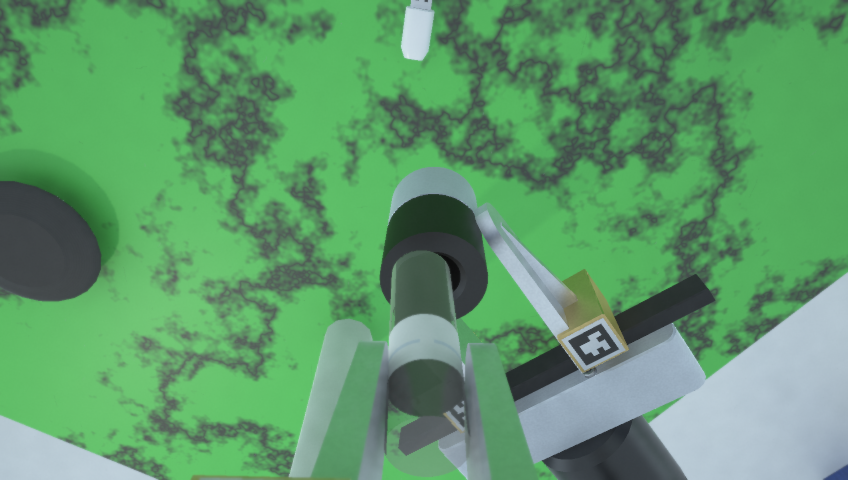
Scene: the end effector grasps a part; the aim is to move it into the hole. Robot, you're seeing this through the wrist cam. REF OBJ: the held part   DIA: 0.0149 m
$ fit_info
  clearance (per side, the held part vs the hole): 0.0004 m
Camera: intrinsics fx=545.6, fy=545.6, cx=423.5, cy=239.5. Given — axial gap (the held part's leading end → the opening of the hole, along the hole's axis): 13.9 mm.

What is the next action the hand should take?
Tilt the part's tail end 3 degrees left, pivoting on its tip. Move the part 3.5 mm right and 10.9 mm to the far side. Then slide it straight in.
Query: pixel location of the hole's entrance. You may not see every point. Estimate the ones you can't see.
(433, 279)
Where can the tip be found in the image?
(420, 273)
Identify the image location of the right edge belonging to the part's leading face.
(446, 273)
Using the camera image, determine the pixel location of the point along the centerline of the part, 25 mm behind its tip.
(423, 334)
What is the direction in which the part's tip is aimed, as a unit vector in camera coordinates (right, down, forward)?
[-0.03, -0.48, 0.88]
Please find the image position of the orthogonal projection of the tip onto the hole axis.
(433, 308)
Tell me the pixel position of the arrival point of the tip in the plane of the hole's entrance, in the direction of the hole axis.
(422, 246)
